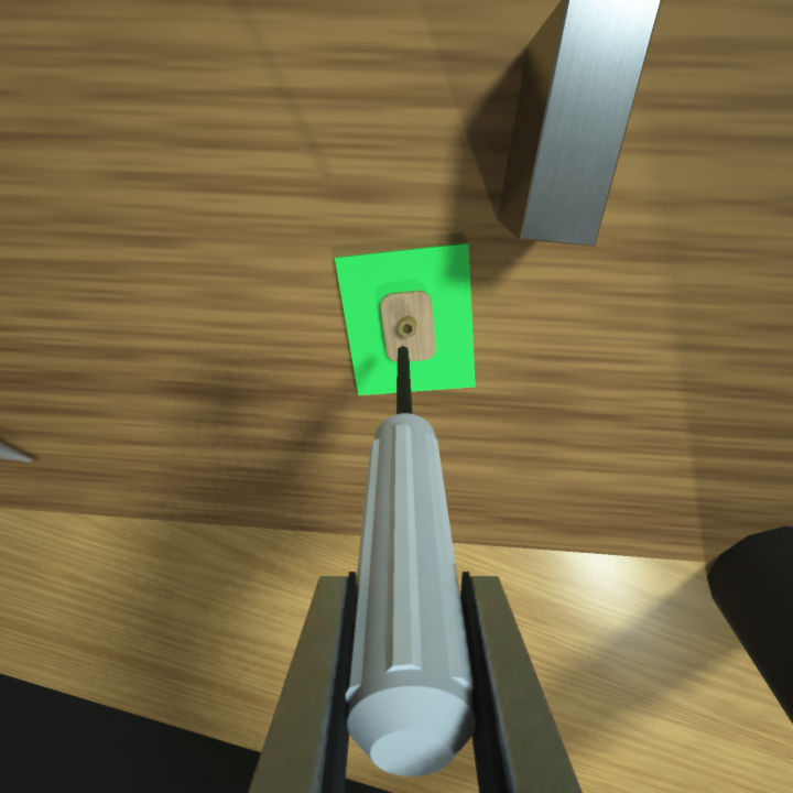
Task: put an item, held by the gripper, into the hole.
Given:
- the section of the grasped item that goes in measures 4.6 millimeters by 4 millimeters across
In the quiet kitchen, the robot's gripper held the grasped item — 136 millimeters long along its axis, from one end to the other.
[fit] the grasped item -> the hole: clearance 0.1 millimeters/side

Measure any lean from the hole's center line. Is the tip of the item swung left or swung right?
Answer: It's swung left.
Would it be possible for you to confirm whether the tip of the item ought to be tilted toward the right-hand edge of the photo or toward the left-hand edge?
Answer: It ought to be tilted toward the right-hand edge.
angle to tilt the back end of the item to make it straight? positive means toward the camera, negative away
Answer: -2°
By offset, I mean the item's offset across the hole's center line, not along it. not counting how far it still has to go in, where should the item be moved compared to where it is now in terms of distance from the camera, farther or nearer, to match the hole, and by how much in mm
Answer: farther, 1 mm
